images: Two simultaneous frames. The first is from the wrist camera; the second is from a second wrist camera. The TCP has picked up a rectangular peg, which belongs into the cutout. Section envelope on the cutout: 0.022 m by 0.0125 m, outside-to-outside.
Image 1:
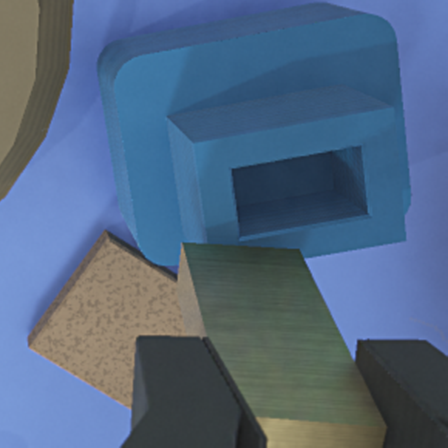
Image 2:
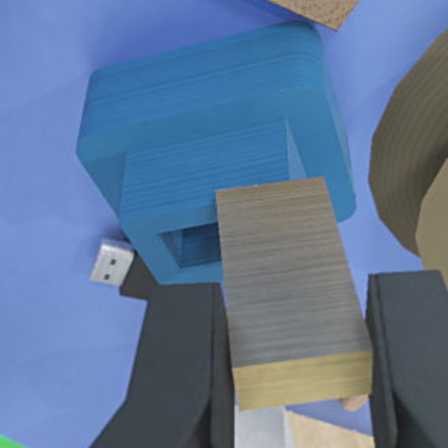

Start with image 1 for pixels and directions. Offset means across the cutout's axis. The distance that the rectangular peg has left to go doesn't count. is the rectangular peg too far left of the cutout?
yes
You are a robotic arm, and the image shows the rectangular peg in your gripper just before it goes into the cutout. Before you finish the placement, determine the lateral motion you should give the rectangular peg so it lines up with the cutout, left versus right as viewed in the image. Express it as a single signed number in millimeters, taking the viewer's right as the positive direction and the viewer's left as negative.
+10.8 mm
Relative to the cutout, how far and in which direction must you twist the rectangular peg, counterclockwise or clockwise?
Twist it 12° counterclockwise.
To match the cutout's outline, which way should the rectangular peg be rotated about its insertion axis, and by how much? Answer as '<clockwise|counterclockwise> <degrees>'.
counterclockwise 12
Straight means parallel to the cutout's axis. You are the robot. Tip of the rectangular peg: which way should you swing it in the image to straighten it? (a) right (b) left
b
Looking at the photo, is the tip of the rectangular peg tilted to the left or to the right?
To the right.
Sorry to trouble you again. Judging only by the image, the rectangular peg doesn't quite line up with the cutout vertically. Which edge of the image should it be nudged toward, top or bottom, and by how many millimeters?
Top, 13.1 mm
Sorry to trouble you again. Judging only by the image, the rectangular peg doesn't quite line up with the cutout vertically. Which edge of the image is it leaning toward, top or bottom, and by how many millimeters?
Bottom, 13.1 mm
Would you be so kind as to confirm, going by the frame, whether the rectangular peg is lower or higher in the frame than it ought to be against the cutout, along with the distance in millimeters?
Lower, 13.1 mm
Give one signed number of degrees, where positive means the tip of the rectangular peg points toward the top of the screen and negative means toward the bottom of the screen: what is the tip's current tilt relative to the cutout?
11
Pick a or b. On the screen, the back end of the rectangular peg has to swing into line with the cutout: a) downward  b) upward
b
